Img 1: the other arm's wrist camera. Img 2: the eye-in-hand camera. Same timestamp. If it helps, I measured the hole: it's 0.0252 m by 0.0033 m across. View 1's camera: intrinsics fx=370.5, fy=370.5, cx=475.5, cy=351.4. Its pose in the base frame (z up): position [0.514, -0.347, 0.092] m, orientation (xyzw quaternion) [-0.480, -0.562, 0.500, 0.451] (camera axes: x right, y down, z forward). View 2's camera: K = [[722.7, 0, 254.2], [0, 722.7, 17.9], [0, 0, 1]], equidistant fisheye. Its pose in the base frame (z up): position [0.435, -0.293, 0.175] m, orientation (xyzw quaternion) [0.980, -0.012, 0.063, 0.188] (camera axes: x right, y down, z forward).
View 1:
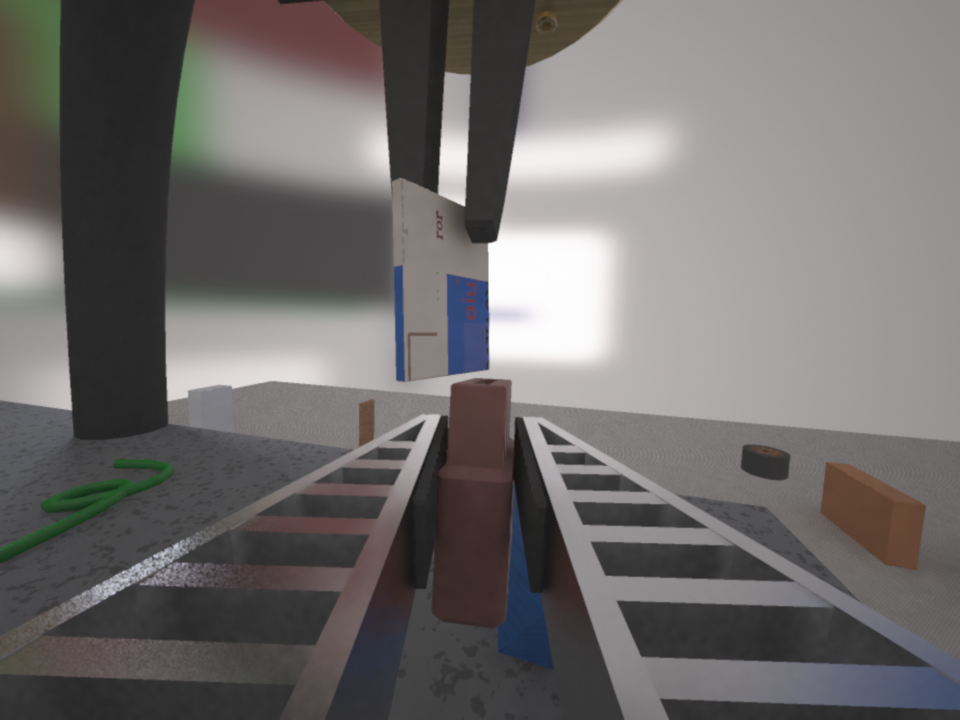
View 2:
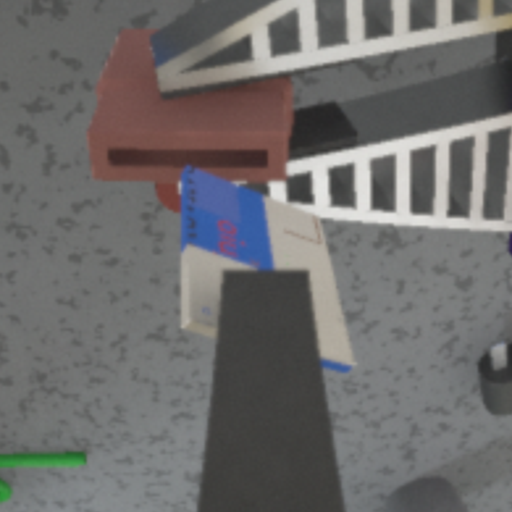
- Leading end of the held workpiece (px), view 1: [448, 374]
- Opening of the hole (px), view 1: [487, 381]
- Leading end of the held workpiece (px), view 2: [251, 195]
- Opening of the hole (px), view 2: [186, 158]
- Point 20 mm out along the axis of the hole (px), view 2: [174, 238]
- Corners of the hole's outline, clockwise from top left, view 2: [107, 148], [267, 150], [267, 167], [109, 165]
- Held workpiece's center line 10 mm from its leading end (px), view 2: [257, 236]
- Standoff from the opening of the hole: 1.3 mm
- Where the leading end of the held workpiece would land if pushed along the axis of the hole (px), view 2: [252, 191]
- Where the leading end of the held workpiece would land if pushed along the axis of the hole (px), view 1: [448, 381]
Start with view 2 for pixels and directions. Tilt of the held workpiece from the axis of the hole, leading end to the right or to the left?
Left
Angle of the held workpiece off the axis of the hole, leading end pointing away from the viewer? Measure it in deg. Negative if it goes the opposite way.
-2.1
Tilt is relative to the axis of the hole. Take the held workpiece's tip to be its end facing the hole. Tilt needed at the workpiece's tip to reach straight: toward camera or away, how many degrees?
Away, 2.1°
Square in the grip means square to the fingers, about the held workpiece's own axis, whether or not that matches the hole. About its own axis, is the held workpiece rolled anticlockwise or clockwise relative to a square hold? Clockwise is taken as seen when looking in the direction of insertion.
Clockwise
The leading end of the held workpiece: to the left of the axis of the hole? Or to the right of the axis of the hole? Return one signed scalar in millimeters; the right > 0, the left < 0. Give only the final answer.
10.7
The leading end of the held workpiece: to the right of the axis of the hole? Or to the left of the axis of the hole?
Right
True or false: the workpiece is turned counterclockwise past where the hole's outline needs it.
False
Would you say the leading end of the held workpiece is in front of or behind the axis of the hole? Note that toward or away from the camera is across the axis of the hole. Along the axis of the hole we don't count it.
Behind
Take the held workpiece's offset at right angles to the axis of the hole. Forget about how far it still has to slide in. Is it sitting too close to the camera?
No
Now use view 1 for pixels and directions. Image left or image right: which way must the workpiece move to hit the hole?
Image right
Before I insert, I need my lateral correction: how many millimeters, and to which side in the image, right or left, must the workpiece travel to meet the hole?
7.6 mm, right
